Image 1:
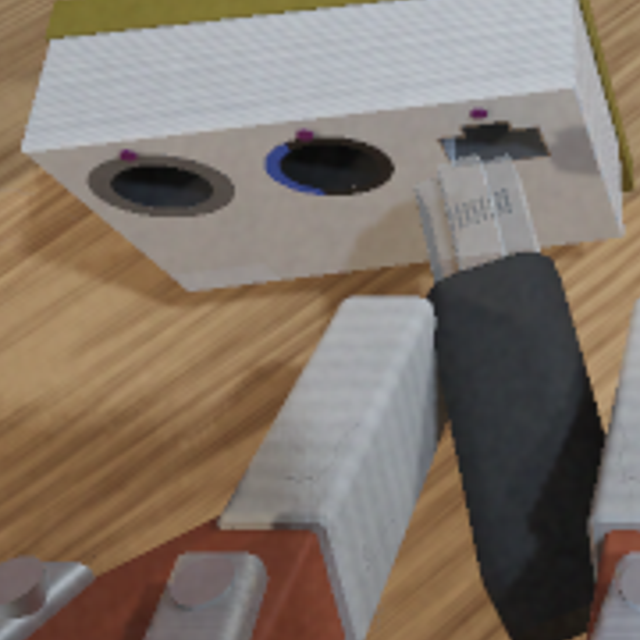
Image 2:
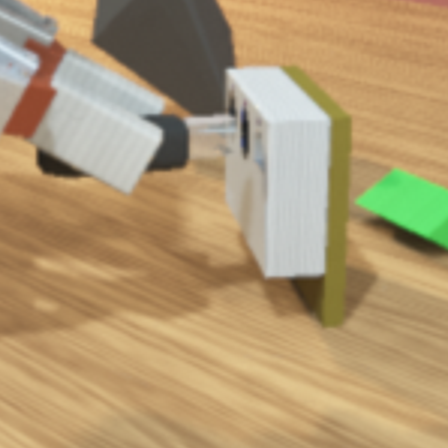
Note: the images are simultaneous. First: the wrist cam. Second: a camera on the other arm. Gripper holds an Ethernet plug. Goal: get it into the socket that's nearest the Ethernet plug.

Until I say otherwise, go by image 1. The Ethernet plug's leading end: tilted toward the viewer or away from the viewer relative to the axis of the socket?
Away

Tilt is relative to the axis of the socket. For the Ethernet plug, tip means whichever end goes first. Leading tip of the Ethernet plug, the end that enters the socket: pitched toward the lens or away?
Away

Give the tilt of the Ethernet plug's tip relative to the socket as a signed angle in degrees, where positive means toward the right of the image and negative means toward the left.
-12°

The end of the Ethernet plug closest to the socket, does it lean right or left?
It leans left.

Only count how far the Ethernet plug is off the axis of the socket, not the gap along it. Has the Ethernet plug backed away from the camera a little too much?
No

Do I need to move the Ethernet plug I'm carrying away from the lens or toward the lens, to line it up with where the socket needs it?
I need to move it away from the lens.
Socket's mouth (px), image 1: [495, 147]
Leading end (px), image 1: [468, 181]
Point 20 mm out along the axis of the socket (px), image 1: [493, 293]
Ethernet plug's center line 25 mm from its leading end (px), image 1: [513, 366]
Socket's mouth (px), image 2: [258, 153]
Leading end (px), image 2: [232, 137]
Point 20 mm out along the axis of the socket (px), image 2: [184, 155]
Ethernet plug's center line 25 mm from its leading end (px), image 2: [143, 143]
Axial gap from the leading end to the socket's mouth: 6.7 mm
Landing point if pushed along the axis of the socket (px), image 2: [257, 136]
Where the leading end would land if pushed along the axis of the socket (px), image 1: [469, 134]
